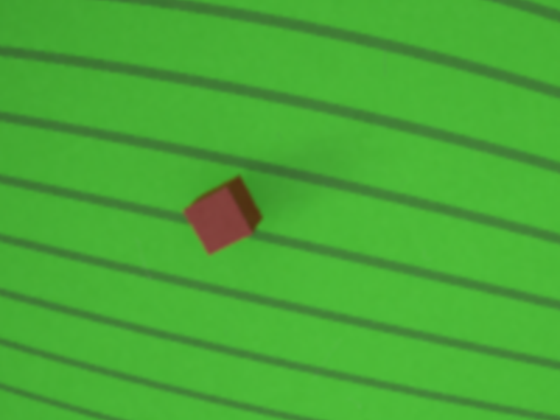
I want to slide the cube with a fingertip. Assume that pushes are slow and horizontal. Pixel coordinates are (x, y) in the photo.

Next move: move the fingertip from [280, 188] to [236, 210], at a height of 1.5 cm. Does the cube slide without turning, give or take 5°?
Yes.
